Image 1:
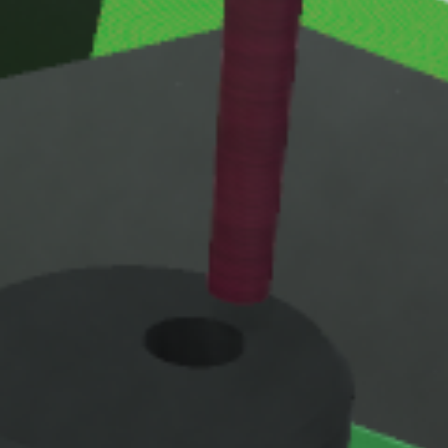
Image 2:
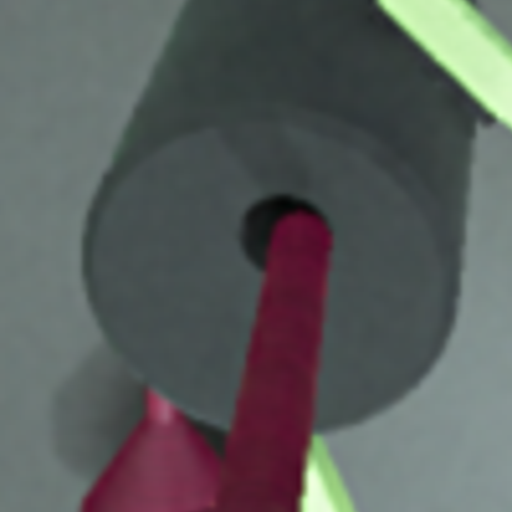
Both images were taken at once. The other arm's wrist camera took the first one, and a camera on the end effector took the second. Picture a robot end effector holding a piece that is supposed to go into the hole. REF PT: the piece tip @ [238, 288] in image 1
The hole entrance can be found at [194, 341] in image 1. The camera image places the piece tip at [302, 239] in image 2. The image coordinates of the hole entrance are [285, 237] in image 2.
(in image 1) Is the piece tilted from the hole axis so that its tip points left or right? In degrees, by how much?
1 degree left
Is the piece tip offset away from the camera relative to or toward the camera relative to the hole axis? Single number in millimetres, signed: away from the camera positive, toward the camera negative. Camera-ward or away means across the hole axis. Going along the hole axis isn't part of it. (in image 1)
0.7
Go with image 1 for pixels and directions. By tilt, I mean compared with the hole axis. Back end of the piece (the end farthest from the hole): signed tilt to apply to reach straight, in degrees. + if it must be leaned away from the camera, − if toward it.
2°
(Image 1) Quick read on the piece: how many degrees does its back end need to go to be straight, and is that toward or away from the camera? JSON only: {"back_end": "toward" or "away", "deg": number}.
{"back_end": "away", "deg": 2}
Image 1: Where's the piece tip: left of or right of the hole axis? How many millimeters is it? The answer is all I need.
3.8 mm right
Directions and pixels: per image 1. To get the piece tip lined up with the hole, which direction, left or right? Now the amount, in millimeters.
3.8 mm left
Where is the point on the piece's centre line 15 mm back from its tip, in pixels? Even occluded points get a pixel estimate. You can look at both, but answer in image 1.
[251, 139]
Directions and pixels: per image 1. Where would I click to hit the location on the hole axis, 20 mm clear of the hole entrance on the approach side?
[204, 141]
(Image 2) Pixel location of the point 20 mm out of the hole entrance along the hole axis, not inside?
[256, 345]
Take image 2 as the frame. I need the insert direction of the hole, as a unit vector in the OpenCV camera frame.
[0.15, -0.34, 0.93]
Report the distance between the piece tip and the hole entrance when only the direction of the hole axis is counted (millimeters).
5.4
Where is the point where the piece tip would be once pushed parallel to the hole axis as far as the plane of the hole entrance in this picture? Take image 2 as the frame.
[309, 212]
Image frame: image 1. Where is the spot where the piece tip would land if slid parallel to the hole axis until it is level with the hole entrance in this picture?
[235, 340]
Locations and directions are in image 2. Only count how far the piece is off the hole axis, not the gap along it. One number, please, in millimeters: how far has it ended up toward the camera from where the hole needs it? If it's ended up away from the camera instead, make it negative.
+3.5 mm
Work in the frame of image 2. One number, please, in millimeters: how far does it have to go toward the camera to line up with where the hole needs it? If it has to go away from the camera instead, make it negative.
-3.5 mm
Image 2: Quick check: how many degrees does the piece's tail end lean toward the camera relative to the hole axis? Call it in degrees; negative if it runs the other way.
0
